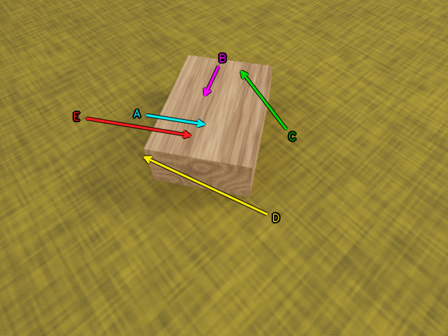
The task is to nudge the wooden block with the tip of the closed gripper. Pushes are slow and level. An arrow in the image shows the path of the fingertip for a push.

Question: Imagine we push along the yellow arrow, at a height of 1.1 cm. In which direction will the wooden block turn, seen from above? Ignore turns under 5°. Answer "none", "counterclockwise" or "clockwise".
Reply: clockwise
